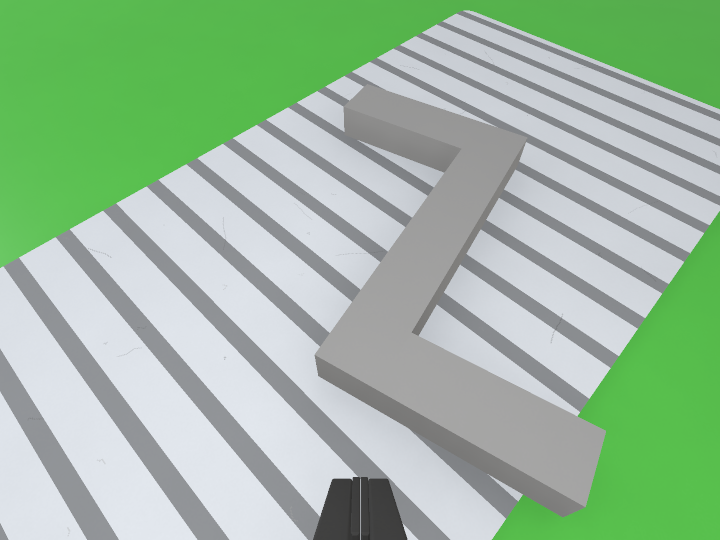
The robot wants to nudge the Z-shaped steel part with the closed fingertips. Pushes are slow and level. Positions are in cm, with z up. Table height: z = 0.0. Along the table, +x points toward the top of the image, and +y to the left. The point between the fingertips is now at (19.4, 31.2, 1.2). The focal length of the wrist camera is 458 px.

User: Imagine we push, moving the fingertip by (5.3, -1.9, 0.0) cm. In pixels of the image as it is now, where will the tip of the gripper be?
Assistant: (412, 331)

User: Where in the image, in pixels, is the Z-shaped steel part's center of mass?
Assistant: (437, 240)

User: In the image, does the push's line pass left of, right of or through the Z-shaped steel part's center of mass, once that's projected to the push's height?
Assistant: Through it

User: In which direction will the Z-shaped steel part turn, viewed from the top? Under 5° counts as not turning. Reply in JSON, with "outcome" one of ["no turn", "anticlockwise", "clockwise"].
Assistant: {"outcome": "no turn"}

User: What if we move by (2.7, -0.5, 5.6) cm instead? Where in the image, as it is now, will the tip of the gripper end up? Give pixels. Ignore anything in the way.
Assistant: (381, 315)
